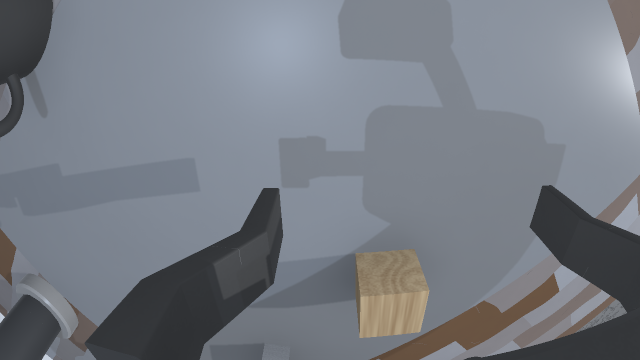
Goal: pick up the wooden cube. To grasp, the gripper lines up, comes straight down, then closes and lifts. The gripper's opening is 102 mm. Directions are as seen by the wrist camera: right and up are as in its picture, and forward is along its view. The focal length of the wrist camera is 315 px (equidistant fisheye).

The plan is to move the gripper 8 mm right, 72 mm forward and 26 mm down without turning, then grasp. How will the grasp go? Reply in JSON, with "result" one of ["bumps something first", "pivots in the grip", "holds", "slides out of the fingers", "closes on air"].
{"result": "closes on air"}

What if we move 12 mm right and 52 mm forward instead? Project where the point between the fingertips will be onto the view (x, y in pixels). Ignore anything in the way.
(413, 201)

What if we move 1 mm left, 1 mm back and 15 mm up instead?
(421, 169)

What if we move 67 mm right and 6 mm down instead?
(559, 220)
